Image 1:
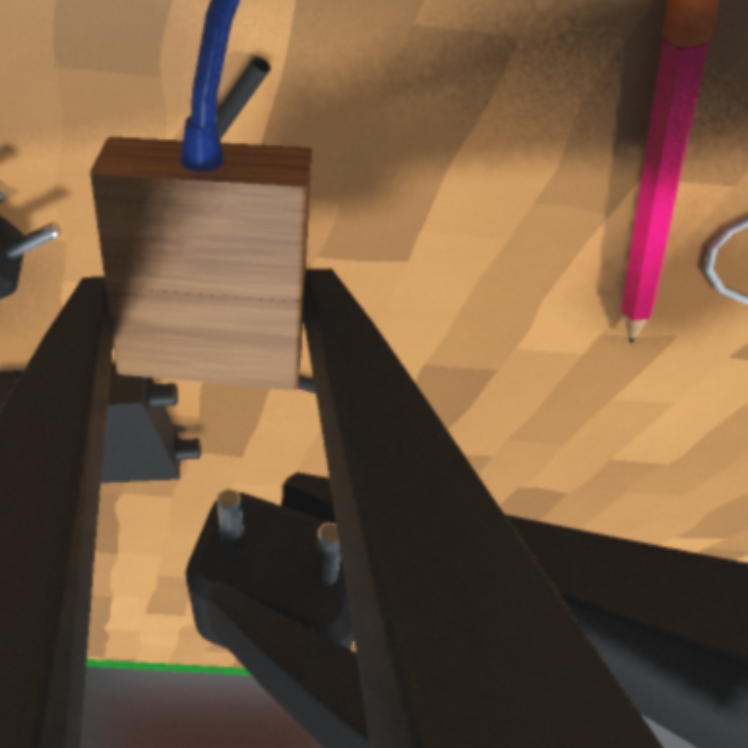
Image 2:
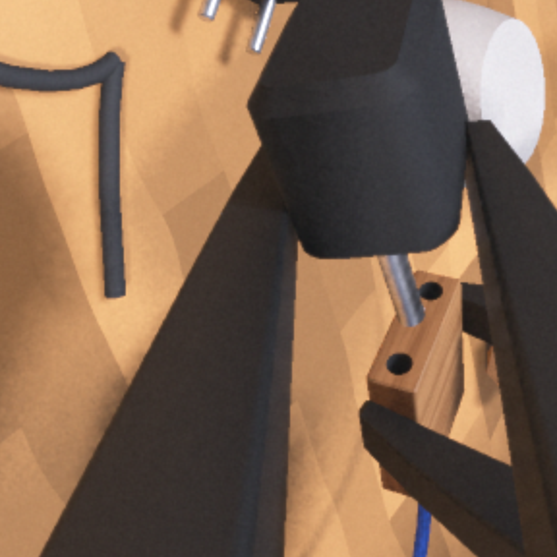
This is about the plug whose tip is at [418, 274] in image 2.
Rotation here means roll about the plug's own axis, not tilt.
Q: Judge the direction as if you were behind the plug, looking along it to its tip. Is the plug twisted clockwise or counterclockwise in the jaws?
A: clockwise
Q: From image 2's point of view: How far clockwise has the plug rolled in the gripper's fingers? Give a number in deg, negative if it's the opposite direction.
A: 10
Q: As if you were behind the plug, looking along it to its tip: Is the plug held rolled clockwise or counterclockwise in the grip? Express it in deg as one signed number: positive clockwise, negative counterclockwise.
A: 10
